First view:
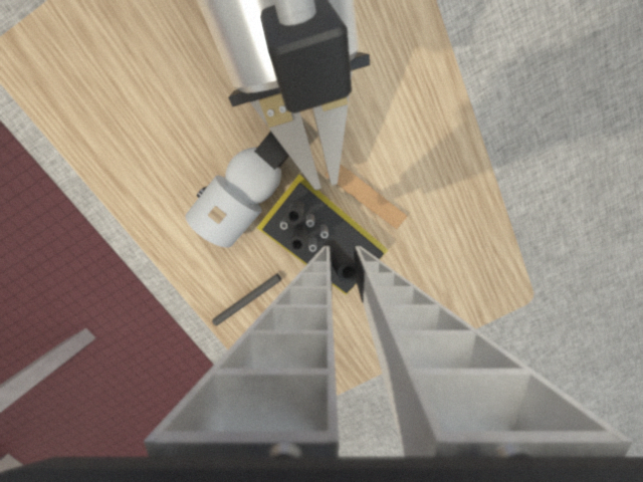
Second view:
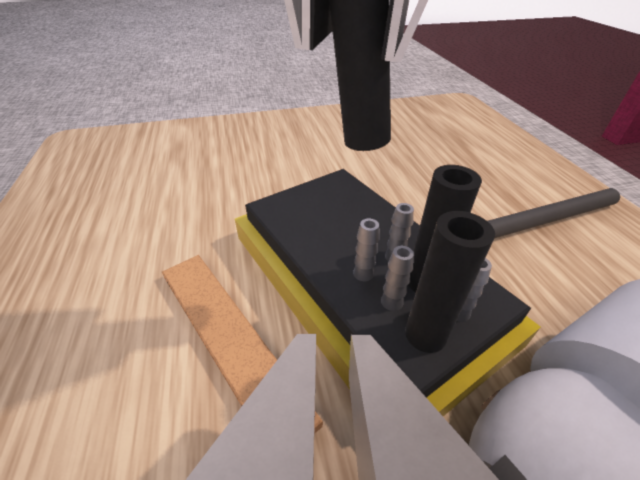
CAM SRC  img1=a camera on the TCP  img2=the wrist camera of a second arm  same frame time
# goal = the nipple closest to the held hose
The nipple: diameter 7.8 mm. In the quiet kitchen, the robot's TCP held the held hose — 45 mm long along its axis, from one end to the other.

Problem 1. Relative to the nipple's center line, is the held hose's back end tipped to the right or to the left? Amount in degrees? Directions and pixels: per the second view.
Left, 9°

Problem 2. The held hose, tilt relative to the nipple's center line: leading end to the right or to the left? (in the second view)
Right

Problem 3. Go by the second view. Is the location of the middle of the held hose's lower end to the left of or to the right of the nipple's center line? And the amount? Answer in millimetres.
Left, 3.5 mm

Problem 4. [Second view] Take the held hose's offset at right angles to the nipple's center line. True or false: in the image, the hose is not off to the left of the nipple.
False

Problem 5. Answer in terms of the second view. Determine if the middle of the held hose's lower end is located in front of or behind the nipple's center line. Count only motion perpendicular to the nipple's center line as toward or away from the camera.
Behind
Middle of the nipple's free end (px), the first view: (324, 234)
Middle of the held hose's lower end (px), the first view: (331, 247)
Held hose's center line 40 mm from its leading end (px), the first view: (346, 268)
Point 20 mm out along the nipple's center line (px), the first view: (325, 241)
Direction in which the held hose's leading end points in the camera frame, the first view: [-0.20, -0.29, 0.94]
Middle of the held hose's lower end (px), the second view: (367, 140)
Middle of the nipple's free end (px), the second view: (369, 224)
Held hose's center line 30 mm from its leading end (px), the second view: (359, 17)
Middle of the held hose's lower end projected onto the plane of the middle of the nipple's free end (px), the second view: (359, 218)
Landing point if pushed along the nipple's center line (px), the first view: (328, 237)
